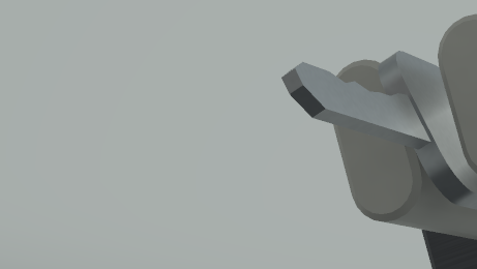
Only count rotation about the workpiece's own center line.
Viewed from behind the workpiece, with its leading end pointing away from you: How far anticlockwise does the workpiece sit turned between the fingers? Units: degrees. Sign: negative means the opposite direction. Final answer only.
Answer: -11.7
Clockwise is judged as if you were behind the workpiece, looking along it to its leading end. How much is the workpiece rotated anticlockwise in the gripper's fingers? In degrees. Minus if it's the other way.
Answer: -11.7
